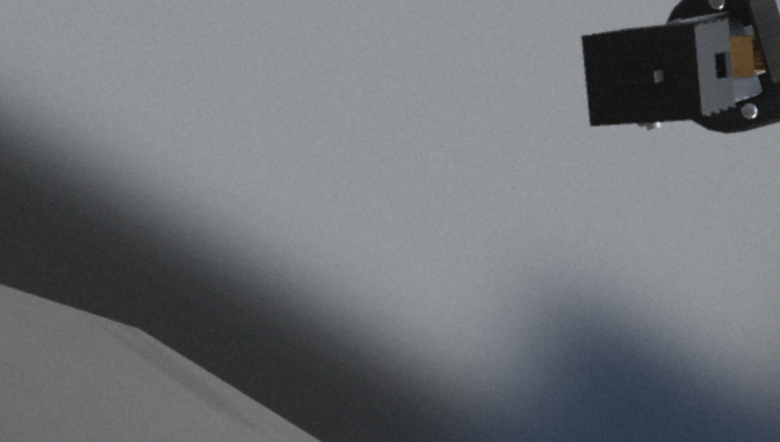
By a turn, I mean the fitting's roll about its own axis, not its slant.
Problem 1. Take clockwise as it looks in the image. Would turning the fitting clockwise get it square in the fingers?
No

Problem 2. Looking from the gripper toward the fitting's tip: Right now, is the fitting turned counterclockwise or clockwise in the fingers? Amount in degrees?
Counterclockwise, 12°
